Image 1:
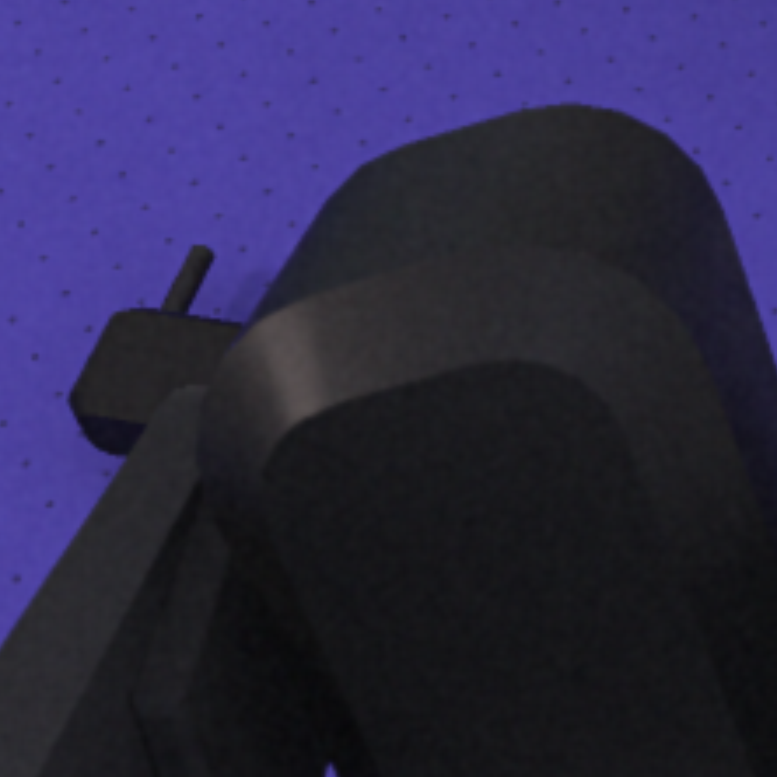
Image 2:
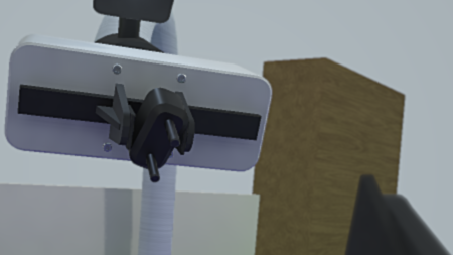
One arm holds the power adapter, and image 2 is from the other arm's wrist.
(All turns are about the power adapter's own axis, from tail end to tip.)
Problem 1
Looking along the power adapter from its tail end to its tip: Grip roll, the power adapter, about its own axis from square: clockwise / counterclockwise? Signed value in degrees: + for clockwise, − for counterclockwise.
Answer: -16

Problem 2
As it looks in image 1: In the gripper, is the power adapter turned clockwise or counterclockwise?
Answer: counterclockwise

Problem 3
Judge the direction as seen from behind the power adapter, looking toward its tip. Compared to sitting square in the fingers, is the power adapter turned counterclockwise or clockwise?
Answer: counterclockwise

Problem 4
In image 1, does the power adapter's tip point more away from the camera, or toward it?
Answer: away
